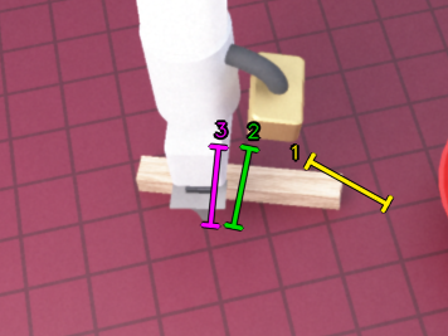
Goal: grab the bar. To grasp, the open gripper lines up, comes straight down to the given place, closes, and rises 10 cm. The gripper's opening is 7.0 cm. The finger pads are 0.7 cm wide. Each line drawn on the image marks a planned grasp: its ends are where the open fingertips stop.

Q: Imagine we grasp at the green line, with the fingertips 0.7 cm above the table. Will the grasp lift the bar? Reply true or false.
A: true
